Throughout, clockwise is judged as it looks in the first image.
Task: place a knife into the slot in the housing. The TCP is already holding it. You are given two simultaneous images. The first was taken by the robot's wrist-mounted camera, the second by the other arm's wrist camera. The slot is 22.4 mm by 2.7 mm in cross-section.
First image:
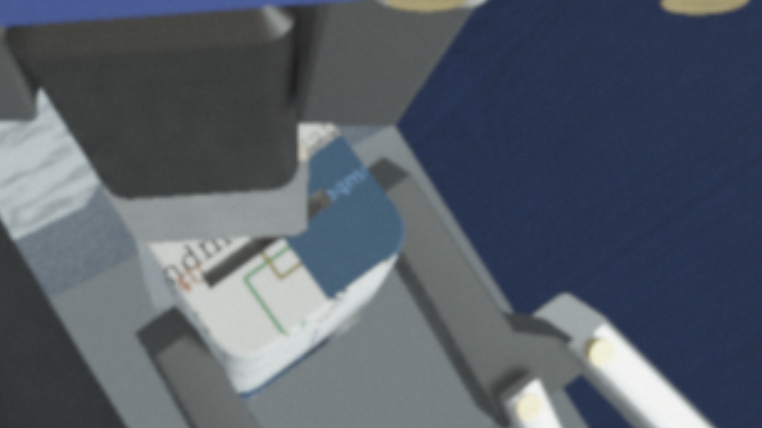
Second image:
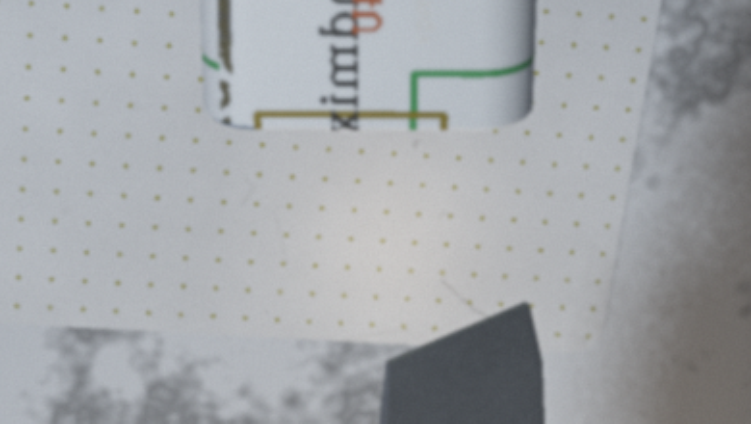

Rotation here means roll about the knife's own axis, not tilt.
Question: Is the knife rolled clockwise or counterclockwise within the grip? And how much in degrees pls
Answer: Counterclockwise, 4°
